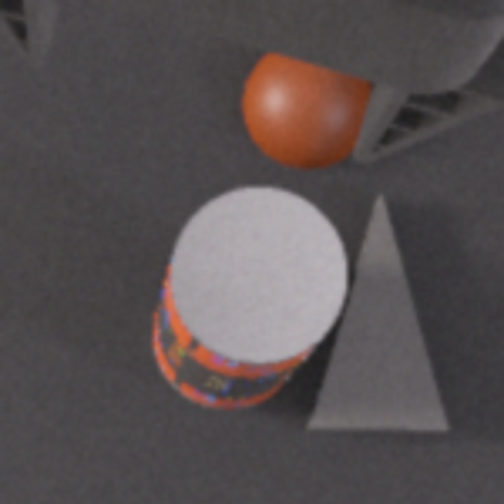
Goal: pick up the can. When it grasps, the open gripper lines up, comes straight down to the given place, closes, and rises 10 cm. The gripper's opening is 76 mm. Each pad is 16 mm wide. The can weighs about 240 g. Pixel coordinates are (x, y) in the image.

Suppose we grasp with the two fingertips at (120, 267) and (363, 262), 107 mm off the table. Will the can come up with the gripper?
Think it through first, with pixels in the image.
Way in: clear.
The fingers overlap it by 27 mm from their tips.
Width at the pads: 52 mm
Once gripped, the pads press on it head-on.
Weight: about 240 g
Center of mass: (241, 307), 8 mm horizontally from the middle of where it's gripped
The pads can hold that.
Answer: Yes
